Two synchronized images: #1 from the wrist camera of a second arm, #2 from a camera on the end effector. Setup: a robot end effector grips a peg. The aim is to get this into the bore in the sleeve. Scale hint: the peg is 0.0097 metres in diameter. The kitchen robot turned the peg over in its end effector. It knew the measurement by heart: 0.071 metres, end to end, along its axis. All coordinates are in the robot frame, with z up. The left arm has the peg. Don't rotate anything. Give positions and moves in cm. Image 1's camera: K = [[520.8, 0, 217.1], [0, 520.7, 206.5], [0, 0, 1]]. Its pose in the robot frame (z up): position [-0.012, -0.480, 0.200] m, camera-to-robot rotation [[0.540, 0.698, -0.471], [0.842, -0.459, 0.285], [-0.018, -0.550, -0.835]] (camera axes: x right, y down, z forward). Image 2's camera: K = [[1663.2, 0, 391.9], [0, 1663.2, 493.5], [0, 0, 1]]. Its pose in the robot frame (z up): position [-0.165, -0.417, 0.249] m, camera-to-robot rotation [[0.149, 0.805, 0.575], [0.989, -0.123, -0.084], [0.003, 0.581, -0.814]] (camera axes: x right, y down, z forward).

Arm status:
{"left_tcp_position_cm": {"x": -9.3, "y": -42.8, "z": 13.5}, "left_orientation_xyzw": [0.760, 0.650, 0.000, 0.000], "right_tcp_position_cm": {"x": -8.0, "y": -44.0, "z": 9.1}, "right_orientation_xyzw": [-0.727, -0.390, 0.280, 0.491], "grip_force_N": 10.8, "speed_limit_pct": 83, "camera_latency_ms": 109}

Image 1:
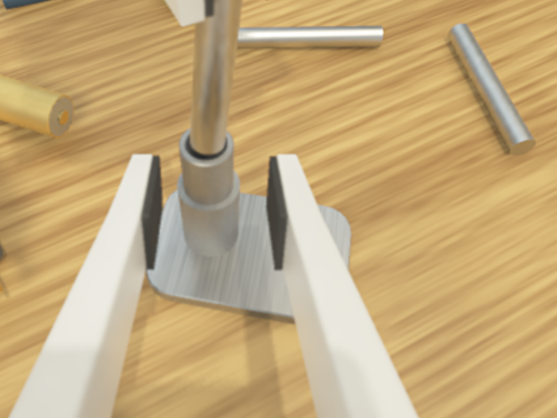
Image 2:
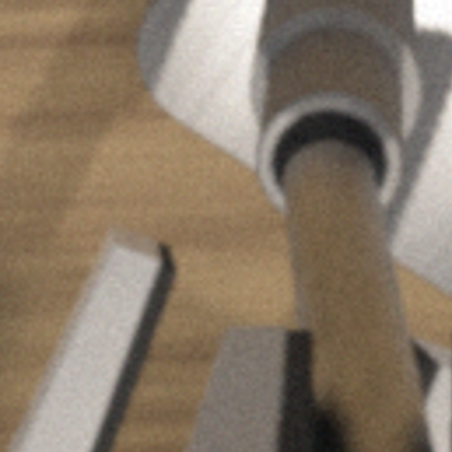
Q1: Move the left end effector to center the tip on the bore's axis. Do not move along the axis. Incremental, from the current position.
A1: {"x": -0.1, "y": 0.0, "z": 0.0}
